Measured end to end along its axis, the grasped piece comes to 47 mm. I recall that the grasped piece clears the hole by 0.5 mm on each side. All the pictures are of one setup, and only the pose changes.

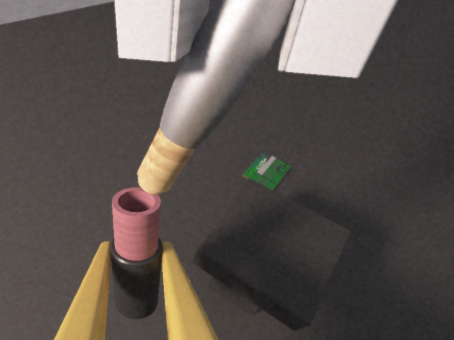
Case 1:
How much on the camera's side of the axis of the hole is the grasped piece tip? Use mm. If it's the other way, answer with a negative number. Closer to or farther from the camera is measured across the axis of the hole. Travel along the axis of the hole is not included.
1.8

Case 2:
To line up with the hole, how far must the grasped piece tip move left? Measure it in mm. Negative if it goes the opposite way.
3.9
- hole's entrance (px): (136, 200)

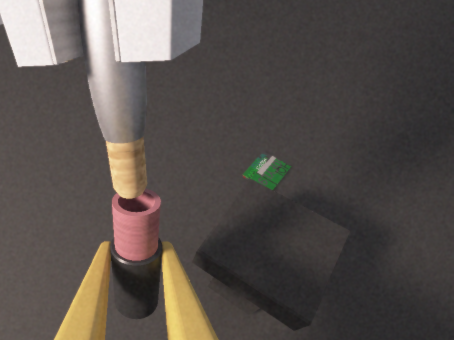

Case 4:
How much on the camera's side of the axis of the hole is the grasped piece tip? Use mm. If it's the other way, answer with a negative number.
-1.3

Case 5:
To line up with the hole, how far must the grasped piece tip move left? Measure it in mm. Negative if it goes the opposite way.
-1.4
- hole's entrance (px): (136, 200)

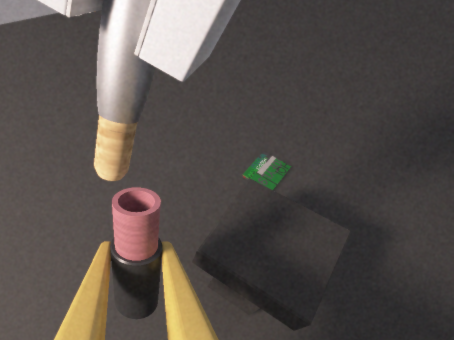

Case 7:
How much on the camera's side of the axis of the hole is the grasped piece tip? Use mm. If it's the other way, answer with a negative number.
-3.6

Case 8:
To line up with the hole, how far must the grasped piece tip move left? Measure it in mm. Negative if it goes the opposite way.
-7.0
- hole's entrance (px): (136, 200)

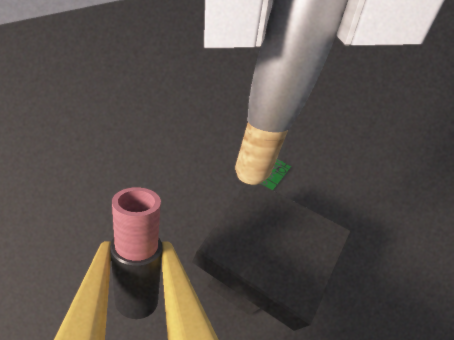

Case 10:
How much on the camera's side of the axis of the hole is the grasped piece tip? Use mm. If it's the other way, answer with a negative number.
-11.3

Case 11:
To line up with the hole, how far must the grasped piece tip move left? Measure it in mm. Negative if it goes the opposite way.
30.2
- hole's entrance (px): (136, 200)

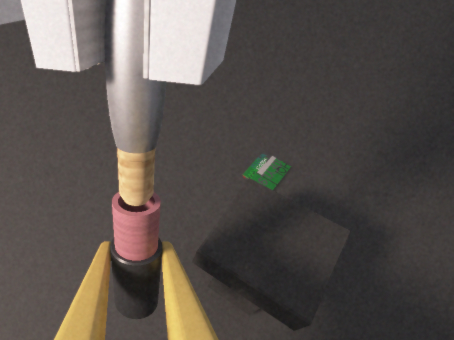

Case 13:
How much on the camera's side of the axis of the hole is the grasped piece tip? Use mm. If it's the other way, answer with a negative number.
0.0

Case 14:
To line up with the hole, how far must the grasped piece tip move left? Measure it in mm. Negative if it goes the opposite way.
0.0
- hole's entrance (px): (136, 200)

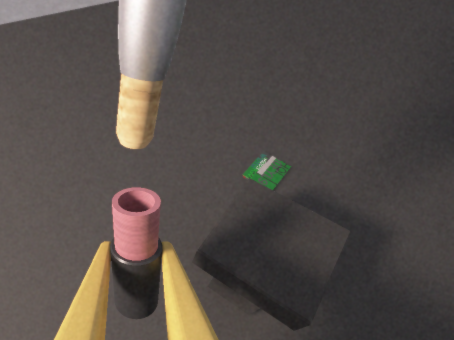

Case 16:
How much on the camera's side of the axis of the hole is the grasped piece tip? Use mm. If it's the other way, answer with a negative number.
-3.5

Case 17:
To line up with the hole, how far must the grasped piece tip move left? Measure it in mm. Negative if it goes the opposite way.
-0.7
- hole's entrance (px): (136, 200)

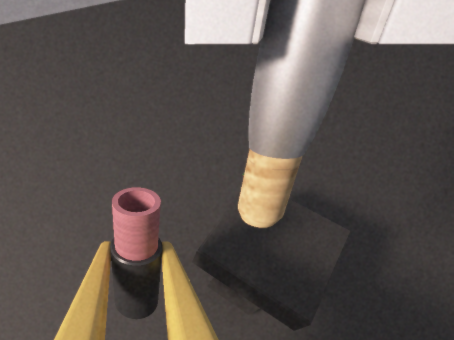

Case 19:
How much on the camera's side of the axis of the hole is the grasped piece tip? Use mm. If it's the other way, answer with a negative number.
9.5

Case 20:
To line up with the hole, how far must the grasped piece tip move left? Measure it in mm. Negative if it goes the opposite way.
30.1
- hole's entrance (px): (136, 200)

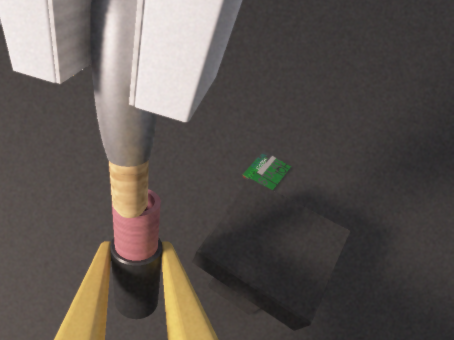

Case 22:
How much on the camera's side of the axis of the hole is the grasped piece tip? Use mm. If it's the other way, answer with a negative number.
4.3

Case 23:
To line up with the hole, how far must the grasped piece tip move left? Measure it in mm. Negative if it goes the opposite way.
-1.6
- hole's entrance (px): (136, 200)
